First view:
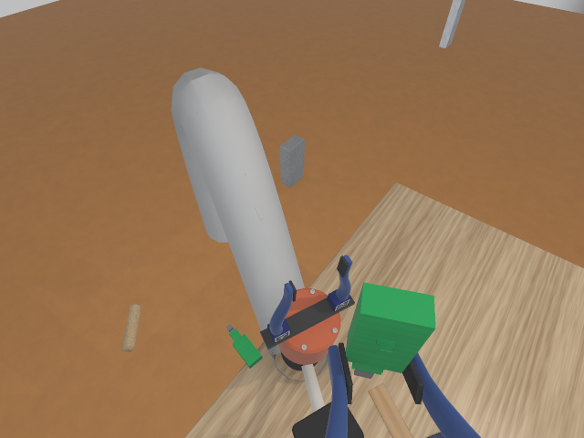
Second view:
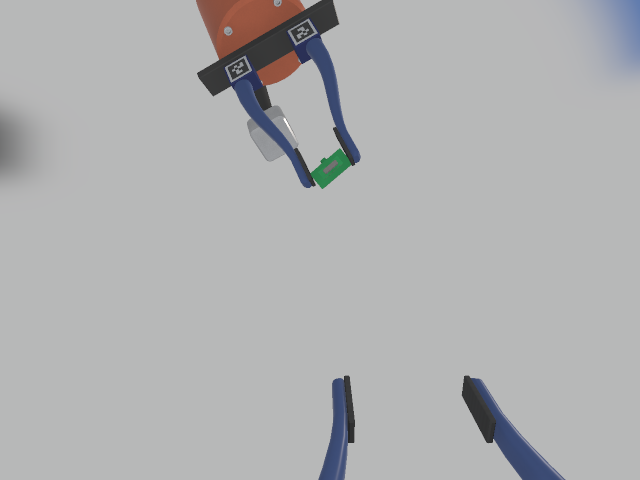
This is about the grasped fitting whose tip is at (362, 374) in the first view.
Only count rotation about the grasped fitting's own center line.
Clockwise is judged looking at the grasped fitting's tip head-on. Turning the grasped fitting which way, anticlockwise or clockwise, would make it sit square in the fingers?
Clockwise
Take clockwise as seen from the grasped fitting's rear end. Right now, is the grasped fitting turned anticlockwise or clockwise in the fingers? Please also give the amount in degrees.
12.6° clockwise
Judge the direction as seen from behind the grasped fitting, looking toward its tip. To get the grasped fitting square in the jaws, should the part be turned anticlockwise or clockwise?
Anticlockwise
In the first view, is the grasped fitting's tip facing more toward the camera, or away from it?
Away
